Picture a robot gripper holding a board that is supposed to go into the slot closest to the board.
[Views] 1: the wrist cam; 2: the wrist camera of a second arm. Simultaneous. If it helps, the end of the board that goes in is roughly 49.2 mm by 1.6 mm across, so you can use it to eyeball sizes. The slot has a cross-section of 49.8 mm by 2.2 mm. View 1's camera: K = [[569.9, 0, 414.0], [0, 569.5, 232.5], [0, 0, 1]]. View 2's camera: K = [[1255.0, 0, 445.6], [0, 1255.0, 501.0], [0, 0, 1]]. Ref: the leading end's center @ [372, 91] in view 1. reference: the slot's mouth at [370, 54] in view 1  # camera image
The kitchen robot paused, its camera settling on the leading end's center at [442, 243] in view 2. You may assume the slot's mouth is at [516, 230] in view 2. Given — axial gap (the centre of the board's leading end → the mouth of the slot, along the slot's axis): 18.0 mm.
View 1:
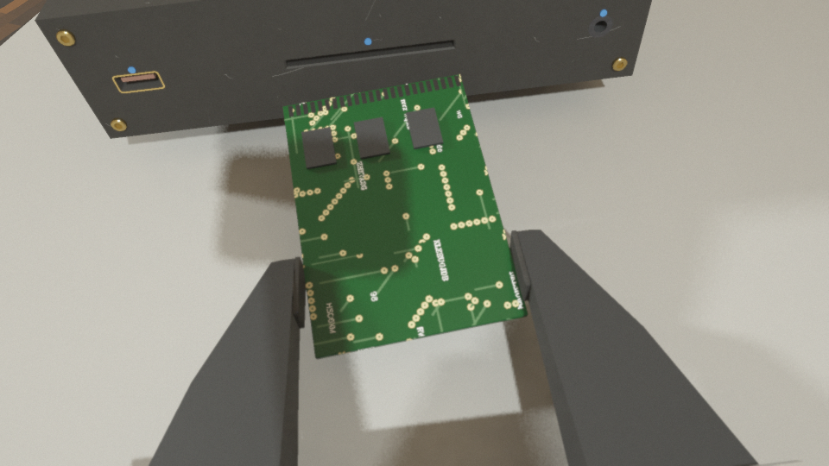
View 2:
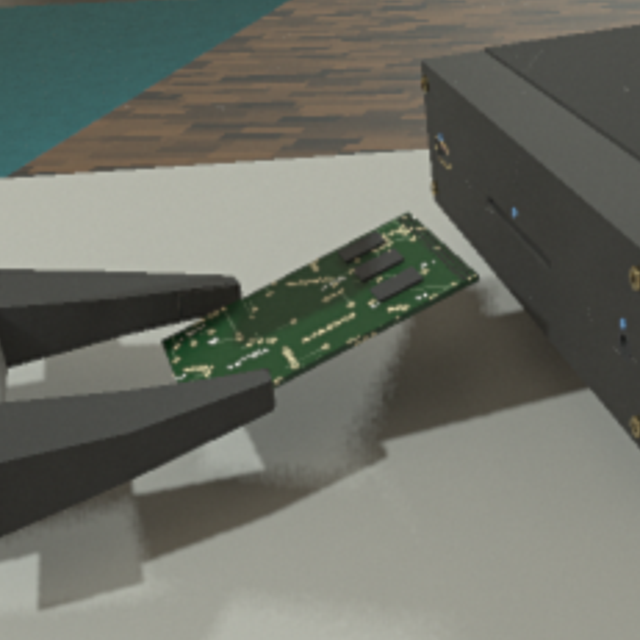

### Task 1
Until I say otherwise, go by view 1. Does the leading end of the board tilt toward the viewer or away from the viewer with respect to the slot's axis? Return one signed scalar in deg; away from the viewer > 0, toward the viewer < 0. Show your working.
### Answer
If it were straight, the board would be seen about 36° from end-on
It's seen about 53° from end-on
Its rear end leans 53 - 36 = 17° away from the viewer, so its leading end points toward the viewer
Final answer: -17
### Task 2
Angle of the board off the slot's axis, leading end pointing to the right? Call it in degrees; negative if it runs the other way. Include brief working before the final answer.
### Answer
Leading end at [372, 91]
50 mm back along its center line: [406, 259]
If it were straight, that would be at [383, 230]
The difference has a component of 21.8 px to the right
At about 4.36 px/mm, that's 21.8 / 4.36 = 5.0 mm
Its rear end leans asin(5.0 / 50) = 6° that way, so its leading end points to the left
Final answer: -6
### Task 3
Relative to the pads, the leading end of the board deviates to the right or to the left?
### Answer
Left
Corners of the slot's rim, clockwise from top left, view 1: [285, 61], [453, 40], [453, 47], [287, 67]
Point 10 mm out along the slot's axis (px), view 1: [371, 74]
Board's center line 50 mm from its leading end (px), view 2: [252, 342]
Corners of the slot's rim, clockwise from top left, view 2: [486, 194], [550, 261], [550, 271], [486, 203]
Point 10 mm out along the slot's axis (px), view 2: [475, 237]
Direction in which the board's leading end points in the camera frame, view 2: [0.88, -0.48, 0.08]
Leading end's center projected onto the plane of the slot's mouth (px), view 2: [516, 230]
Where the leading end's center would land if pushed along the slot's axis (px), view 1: [369, 54]
